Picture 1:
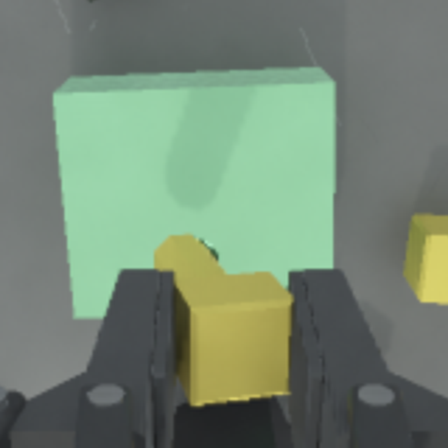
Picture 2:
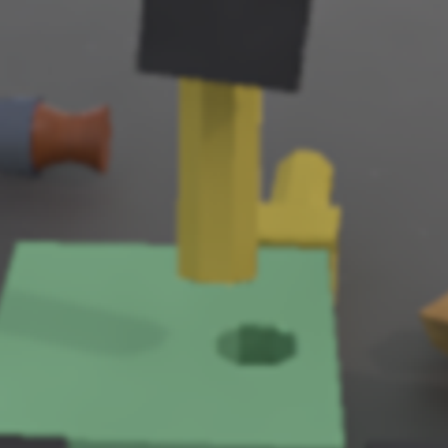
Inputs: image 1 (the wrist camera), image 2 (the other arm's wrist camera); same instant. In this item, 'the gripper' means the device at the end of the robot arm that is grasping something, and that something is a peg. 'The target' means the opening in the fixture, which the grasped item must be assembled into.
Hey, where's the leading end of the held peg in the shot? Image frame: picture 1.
(180,259)
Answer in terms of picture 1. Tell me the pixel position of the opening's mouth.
(191,265)
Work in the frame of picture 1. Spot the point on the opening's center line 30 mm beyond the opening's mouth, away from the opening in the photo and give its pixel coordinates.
(189,317)
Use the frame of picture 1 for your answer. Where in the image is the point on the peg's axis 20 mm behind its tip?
(202,292)
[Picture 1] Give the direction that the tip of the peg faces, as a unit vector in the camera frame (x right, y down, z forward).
[-0.24, -0.31, 0.92]
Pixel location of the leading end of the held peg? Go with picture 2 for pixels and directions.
(217,275)
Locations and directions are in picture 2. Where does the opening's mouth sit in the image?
(256,343)
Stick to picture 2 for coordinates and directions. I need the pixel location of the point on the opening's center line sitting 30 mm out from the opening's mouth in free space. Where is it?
(261,163)
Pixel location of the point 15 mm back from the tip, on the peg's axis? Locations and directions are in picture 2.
(219,176)
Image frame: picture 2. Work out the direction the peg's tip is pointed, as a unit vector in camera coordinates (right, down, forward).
[0.00, 0.96, 0.29]
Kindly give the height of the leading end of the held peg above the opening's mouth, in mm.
12.5
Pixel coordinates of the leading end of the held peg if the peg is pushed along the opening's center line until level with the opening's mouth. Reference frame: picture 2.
(216,348)
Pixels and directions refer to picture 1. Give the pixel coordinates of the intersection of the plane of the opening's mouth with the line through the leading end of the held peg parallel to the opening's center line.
(181,241)
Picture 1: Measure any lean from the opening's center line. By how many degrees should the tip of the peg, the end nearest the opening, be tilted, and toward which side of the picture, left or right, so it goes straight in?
14° to the right
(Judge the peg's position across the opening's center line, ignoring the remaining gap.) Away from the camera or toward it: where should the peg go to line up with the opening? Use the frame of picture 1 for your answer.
Away from it
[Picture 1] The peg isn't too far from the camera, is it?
No, it isn't.
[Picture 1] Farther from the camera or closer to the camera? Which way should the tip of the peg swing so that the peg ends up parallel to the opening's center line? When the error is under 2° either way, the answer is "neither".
neither
